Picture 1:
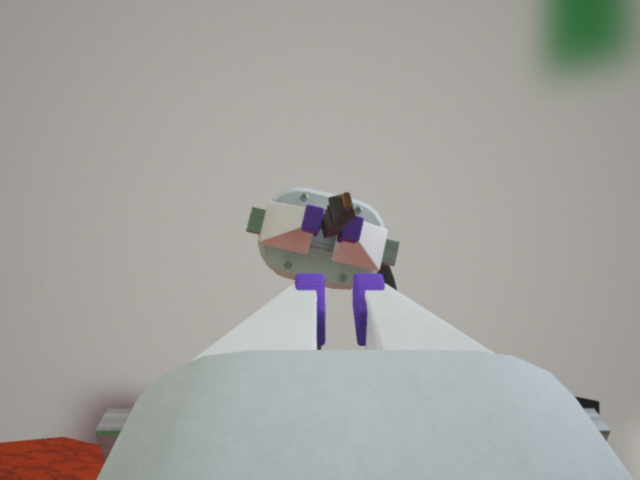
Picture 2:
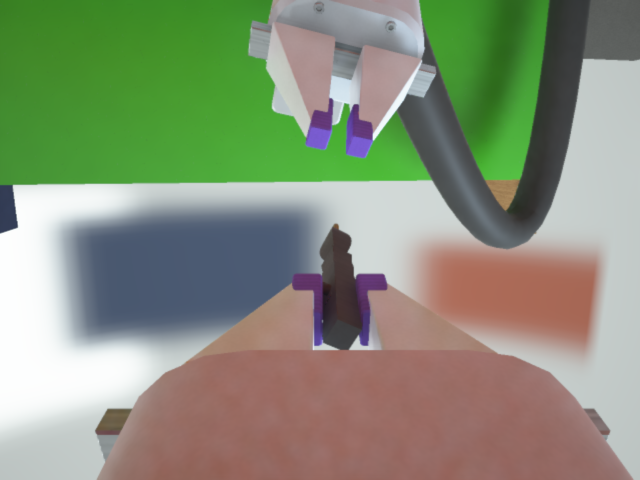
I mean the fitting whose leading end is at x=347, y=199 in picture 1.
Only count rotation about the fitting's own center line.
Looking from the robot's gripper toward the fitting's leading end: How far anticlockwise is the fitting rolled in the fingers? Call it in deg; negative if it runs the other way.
-27.0

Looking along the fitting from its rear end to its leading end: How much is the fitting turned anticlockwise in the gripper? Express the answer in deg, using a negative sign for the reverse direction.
-27.0

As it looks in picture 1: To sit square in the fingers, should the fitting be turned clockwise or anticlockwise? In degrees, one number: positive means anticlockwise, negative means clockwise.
-27.0
